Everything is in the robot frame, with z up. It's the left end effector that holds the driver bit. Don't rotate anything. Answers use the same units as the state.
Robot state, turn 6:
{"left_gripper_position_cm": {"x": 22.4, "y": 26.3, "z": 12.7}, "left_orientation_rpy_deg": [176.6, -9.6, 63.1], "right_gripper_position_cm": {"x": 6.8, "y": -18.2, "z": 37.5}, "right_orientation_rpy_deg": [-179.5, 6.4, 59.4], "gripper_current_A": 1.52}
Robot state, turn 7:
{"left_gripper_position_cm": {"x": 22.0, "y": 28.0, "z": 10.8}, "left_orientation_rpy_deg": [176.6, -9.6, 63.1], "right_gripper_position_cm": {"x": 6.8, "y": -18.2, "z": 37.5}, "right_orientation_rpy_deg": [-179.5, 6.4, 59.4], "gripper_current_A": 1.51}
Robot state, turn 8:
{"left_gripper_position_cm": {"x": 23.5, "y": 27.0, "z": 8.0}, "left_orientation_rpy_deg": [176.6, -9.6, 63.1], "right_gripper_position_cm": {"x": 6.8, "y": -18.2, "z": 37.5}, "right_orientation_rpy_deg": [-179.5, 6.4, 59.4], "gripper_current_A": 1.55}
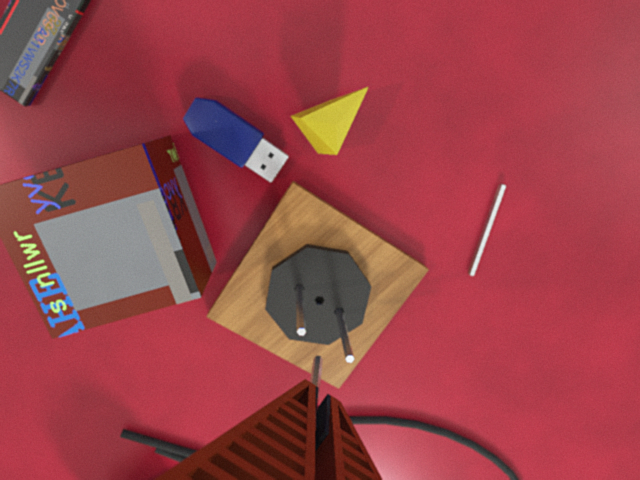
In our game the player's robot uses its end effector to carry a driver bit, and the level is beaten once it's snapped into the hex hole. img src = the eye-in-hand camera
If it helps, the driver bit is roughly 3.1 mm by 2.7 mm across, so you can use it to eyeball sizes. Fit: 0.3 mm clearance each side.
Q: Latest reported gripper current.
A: 1.55 A
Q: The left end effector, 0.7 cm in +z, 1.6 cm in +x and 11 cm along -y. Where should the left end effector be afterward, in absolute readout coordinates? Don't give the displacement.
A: {"x": 25.1, "y": 16.0, "z": 8.7}
